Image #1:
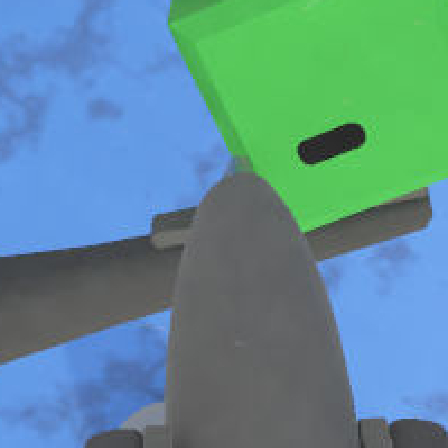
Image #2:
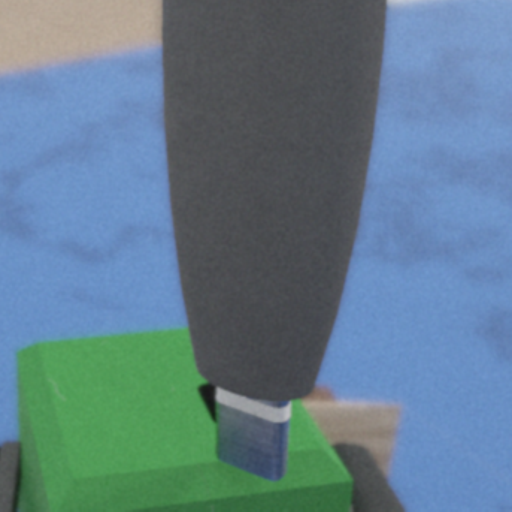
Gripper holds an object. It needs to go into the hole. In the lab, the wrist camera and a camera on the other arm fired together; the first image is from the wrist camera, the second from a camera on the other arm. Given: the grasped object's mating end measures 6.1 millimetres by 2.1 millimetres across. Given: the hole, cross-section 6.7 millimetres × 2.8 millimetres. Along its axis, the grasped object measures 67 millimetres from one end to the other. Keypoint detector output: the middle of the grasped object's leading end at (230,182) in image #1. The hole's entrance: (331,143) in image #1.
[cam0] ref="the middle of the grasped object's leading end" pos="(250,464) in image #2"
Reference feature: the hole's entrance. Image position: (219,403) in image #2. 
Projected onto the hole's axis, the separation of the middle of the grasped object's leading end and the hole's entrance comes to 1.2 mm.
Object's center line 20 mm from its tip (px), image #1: (242,286)
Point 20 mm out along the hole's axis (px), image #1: (336,247)
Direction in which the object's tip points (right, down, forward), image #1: [-0.02, -0.34, 0.94]
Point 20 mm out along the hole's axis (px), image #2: (229,196)
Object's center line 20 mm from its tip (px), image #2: (260,227)
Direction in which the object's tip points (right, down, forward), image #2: [-0.01, 0.97, 0.23]
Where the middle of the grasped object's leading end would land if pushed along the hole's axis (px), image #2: (249,477)
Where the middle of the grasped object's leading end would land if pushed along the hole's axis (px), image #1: (231,176)
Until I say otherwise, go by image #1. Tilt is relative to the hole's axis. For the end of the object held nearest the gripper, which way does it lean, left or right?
right
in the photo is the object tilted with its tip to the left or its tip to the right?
left
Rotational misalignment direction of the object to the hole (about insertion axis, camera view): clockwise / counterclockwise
counterclockwise
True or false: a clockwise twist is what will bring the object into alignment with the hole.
True
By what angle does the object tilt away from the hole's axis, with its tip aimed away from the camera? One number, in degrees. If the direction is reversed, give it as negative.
1.2
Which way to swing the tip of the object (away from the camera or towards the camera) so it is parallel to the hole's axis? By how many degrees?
1.2° towards
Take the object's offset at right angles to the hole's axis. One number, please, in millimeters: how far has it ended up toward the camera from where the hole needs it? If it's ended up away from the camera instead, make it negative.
-3.7 mm
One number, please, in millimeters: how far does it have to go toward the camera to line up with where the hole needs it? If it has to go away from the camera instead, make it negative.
+3.7 mm
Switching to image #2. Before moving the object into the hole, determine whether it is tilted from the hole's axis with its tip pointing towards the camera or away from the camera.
Towards
